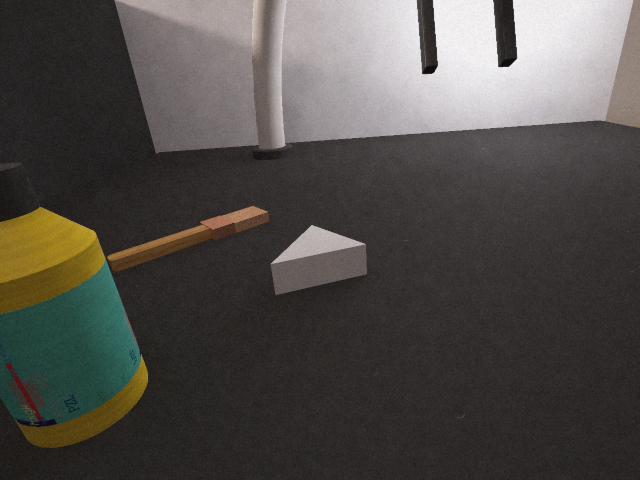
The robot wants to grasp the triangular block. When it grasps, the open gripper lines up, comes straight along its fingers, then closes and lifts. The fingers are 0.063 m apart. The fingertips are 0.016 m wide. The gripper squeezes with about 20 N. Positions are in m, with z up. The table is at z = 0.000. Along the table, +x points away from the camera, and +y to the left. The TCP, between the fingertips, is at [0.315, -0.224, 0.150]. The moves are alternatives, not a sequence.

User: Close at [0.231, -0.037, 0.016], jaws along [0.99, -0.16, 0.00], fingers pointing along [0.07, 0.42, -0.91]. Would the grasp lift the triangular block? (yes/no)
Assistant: no

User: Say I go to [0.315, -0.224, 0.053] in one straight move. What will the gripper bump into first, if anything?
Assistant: Nothing
